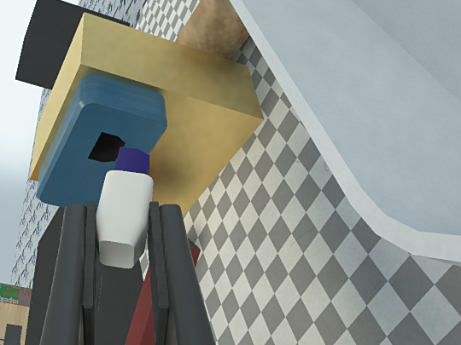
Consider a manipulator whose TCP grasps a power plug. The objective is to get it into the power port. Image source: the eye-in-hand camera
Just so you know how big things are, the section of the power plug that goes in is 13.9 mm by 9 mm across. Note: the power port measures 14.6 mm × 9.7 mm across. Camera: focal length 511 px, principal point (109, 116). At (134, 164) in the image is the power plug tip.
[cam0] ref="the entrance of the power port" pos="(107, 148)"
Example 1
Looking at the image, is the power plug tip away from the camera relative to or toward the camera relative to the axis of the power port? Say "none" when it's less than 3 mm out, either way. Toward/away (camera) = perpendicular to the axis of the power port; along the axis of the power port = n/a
Toward

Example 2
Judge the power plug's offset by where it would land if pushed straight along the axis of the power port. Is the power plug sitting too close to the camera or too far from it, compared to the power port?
Too close

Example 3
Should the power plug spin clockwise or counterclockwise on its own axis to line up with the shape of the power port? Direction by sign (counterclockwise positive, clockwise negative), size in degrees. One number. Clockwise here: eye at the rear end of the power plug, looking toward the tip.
-22

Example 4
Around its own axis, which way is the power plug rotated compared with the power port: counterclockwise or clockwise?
Counterclockwise

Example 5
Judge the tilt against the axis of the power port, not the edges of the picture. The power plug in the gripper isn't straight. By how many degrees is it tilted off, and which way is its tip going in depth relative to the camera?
2°, tip away from the camera

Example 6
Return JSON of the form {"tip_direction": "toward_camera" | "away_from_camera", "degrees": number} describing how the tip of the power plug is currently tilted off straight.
{"tip_direction": "away_from_camera", "degrees": 2}

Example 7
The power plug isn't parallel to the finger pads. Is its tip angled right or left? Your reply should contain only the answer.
Right

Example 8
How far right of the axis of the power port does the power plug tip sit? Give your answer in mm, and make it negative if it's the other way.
8.7

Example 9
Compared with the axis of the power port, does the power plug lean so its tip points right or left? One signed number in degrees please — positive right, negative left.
10

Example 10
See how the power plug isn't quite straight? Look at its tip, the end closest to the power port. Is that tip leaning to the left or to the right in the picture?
Right
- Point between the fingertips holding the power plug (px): (122, 221)
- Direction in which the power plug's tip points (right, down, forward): [0.18, -0.66, 0.73]
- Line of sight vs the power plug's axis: 48°
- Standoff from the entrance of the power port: 19.8 mm
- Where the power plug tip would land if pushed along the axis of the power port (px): (132, 118)
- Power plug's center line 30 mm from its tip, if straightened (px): (138, 251)
